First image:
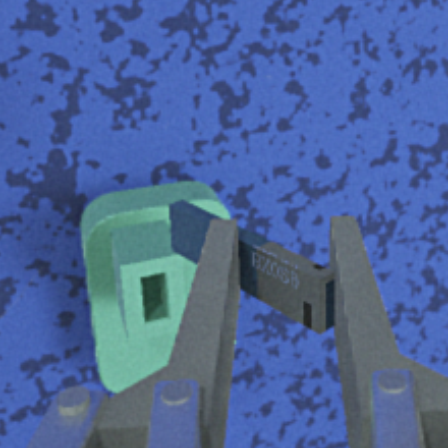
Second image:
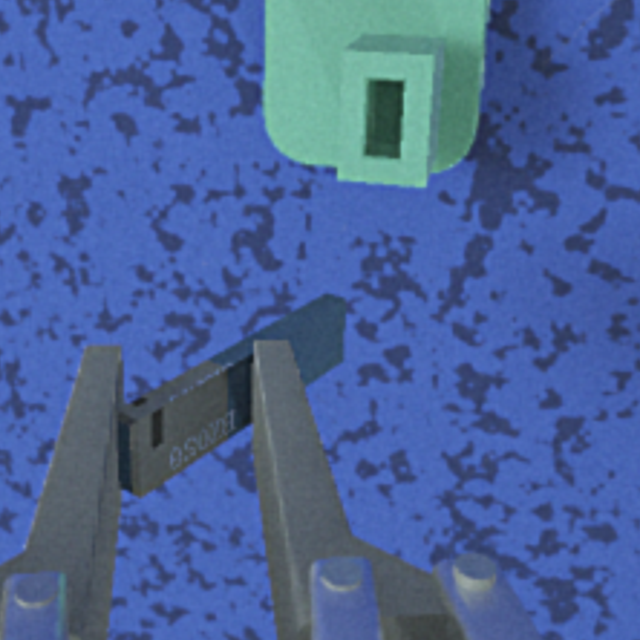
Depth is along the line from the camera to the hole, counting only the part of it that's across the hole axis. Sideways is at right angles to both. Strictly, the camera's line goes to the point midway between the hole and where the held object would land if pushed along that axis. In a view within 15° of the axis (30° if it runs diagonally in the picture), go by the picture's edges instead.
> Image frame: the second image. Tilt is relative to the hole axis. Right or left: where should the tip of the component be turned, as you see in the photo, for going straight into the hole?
left

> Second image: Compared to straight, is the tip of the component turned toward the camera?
Yes

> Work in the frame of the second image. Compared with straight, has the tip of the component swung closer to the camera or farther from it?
closer

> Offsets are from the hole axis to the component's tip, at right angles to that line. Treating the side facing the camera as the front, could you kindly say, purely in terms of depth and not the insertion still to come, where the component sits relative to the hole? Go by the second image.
Behind it

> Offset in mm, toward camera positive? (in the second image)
-36.4 mm

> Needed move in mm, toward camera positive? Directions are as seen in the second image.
36.4 mm
